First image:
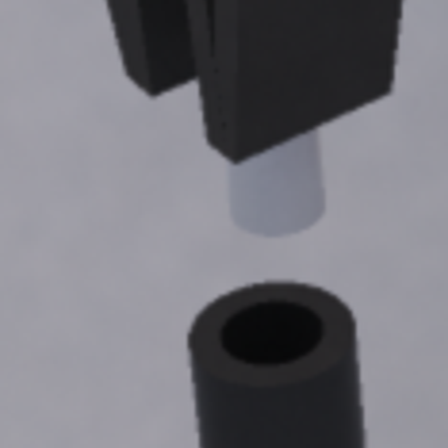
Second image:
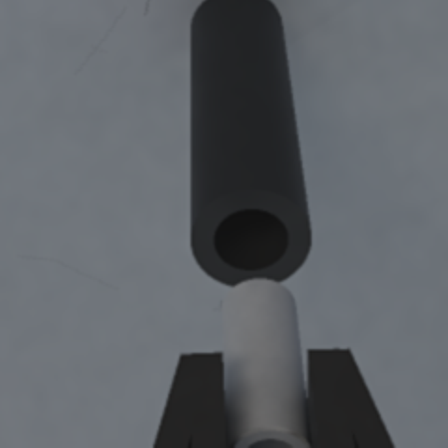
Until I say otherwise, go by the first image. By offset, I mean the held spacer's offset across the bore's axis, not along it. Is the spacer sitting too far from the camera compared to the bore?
Yes
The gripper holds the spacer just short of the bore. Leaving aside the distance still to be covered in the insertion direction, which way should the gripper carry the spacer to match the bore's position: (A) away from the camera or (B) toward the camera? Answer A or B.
B
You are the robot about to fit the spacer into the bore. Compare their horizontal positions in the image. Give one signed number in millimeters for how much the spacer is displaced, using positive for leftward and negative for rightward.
-1.6 mm
